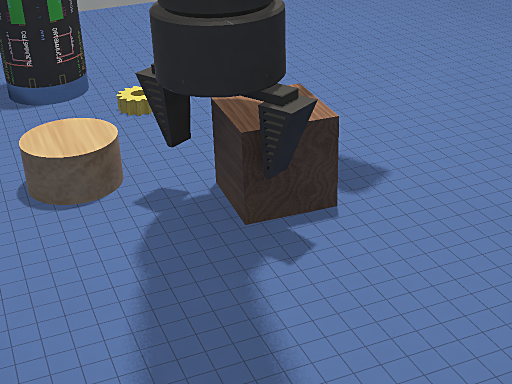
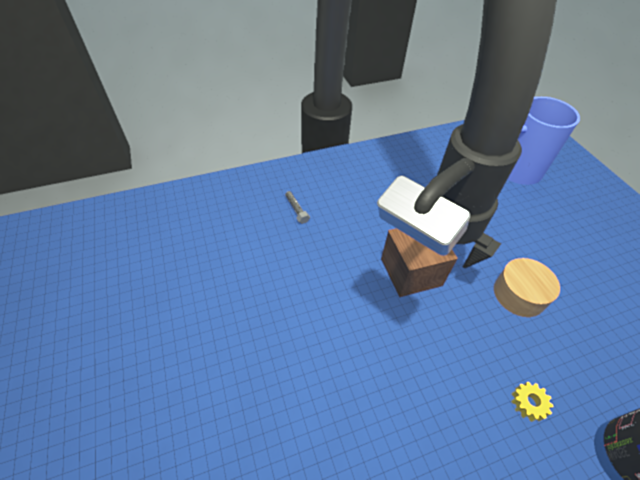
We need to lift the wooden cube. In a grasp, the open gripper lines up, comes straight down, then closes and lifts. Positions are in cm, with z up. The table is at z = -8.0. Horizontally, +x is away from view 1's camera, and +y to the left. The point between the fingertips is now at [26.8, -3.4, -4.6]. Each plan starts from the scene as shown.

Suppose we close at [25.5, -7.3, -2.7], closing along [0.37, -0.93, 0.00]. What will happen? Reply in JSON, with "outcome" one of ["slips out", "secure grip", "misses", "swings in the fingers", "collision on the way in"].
{"outcome": "secure grip"}

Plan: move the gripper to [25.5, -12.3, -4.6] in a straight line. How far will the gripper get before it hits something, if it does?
About 1.5 cm

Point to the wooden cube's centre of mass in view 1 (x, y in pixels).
[273, 151]
